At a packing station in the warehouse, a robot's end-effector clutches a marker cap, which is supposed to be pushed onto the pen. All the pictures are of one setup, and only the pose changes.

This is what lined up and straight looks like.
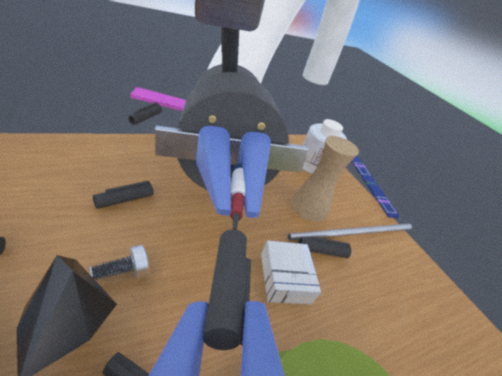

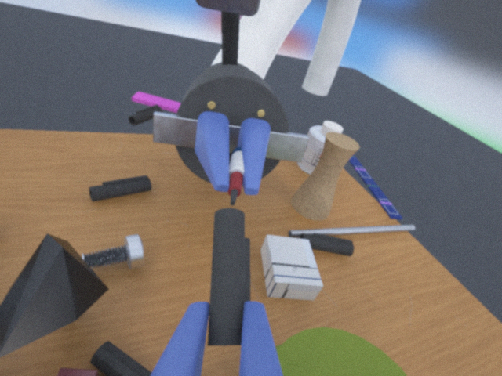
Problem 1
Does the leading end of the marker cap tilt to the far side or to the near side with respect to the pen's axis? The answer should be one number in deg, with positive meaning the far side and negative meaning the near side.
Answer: -34
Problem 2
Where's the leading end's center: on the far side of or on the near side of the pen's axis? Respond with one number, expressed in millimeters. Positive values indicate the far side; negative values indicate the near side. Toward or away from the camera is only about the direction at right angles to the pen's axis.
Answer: -3.5
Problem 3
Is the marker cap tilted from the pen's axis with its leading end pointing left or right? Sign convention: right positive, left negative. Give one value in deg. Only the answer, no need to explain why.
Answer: -7
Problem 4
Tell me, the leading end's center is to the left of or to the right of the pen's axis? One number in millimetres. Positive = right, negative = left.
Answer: -0.5

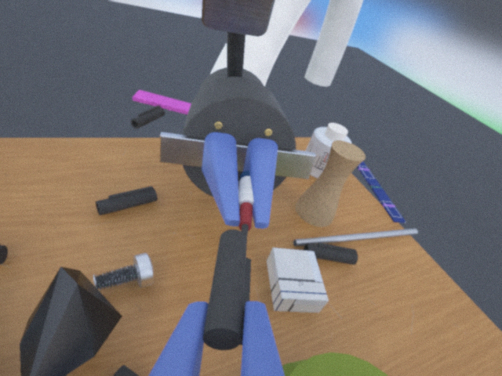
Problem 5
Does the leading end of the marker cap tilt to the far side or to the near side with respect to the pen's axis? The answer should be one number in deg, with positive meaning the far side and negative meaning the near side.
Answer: 0
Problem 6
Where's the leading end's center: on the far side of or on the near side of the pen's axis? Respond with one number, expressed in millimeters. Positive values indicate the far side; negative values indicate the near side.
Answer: -1.7
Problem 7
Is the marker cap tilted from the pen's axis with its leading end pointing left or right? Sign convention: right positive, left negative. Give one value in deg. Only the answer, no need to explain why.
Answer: 0
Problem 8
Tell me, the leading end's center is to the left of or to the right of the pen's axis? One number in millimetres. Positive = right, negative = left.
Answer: -4.9

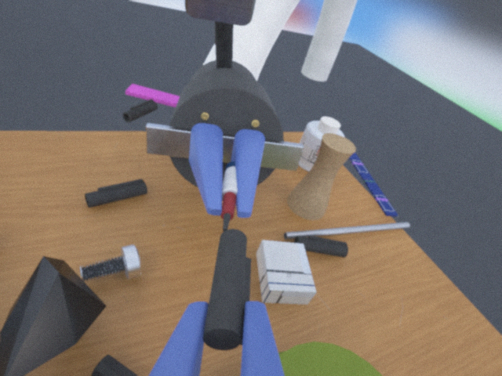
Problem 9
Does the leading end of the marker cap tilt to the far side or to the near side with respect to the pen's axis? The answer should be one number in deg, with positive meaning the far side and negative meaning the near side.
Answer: 0
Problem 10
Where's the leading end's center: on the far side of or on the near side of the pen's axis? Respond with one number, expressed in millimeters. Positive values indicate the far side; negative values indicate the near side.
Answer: 1.4
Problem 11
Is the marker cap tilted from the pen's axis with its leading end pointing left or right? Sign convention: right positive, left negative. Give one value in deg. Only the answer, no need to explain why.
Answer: 0
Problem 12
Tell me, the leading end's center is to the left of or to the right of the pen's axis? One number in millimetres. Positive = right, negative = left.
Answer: 4.4

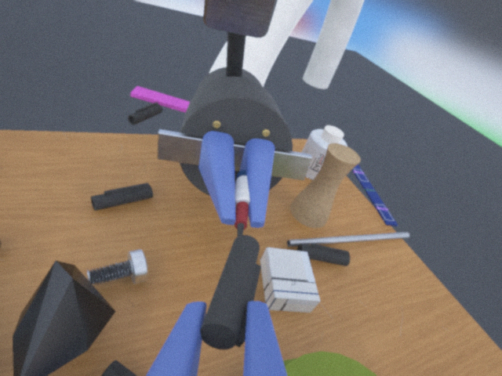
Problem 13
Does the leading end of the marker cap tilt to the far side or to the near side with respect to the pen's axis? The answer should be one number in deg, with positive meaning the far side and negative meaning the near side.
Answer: 5
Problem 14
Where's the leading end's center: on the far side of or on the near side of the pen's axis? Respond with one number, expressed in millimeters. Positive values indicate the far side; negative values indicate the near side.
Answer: 0.0
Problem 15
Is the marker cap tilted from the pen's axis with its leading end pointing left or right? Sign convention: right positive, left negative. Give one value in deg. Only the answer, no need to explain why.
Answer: 9
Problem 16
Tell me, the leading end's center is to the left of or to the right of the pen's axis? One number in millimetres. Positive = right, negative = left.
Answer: 3.5

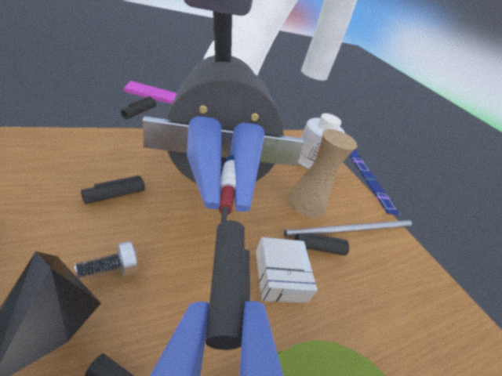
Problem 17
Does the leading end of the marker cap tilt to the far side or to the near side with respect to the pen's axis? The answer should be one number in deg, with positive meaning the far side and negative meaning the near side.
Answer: -10
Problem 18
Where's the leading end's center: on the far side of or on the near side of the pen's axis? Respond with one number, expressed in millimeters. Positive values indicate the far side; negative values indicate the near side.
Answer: 0.6
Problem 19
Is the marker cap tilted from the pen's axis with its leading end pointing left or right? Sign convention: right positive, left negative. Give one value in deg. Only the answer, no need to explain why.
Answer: -3
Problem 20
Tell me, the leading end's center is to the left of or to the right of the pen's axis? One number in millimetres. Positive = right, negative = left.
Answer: 3.8

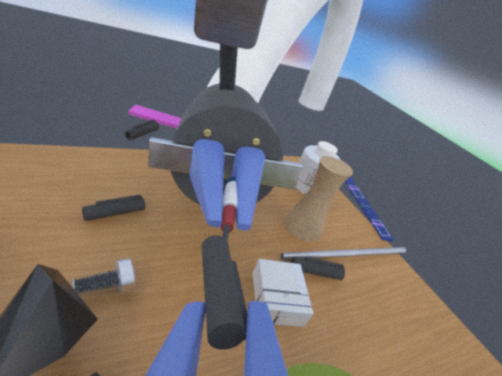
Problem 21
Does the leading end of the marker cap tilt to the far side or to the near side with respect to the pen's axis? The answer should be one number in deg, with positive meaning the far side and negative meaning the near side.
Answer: 3
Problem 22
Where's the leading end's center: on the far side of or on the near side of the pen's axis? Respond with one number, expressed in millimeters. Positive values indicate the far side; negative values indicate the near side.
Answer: 2.7
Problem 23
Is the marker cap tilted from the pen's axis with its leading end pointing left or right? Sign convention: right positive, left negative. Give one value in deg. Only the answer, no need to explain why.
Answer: -12
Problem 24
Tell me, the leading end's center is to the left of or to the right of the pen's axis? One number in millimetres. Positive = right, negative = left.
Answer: -3.9

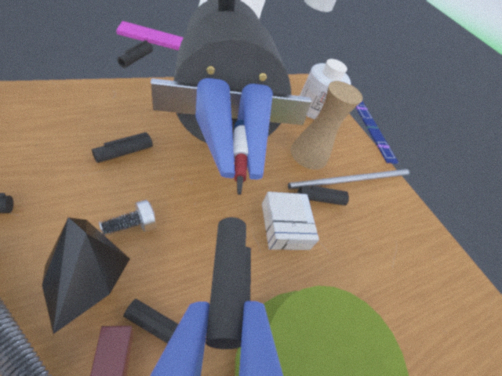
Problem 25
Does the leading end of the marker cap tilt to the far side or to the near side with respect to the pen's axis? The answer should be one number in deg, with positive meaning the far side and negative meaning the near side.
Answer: -3
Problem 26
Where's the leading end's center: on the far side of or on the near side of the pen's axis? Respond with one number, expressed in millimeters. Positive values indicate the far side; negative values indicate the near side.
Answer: -1.1
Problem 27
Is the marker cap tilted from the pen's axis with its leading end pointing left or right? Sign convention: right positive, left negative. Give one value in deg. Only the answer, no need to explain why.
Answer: 0
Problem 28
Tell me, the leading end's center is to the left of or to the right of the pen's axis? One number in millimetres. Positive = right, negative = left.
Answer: -2.3
